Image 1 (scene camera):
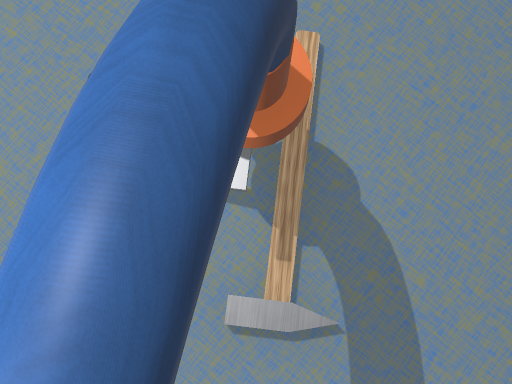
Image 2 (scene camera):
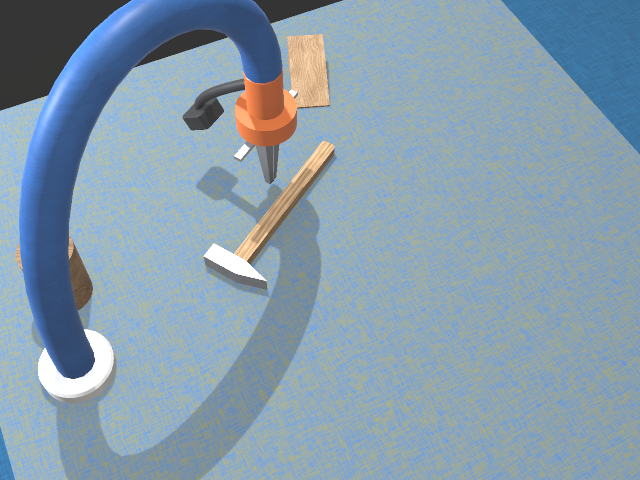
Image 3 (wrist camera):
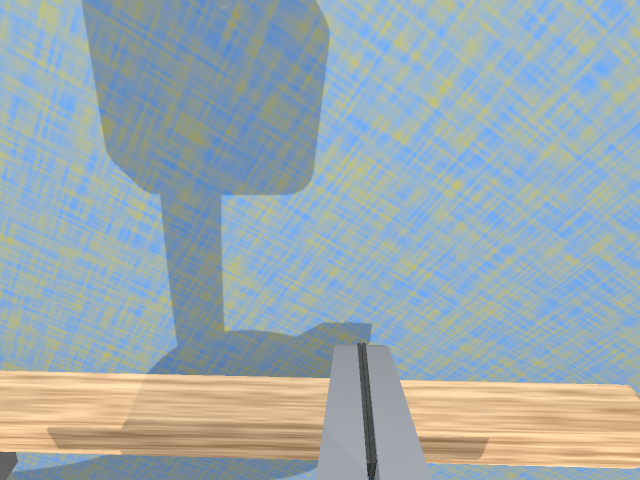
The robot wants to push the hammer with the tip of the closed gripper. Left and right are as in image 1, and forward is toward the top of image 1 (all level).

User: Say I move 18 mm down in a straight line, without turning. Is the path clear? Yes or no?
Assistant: No
